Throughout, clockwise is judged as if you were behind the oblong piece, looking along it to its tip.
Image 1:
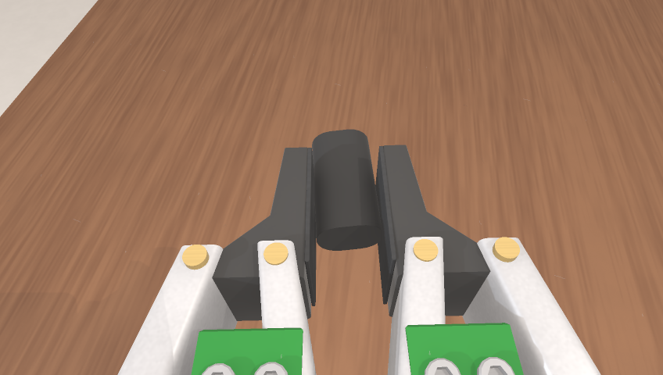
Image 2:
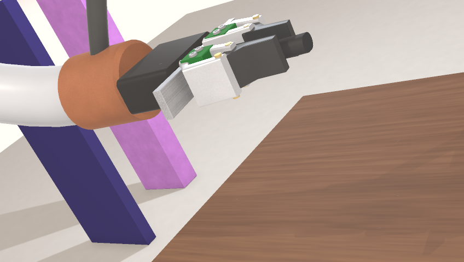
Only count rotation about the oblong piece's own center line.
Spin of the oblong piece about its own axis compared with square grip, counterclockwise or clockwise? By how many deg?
4.1° counterclockwise
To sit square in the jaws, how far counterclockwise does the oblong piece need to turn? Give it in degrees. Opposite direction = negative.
-4.1
